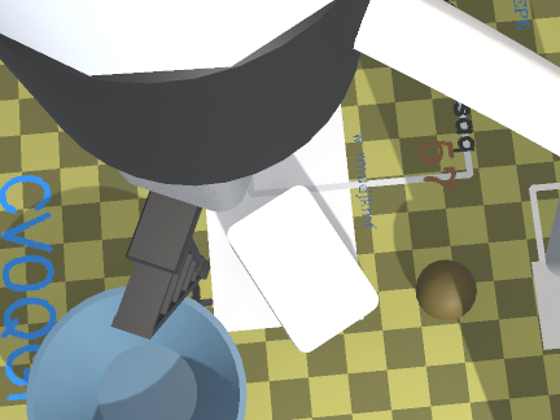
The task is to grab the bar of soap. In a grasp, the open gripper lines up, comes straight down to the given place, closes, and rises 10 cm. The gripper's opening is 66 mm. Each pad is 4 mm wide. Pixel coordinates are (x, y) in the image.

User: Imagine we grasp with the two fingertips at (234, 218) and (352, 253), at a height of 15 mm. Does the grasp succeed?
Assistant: No.
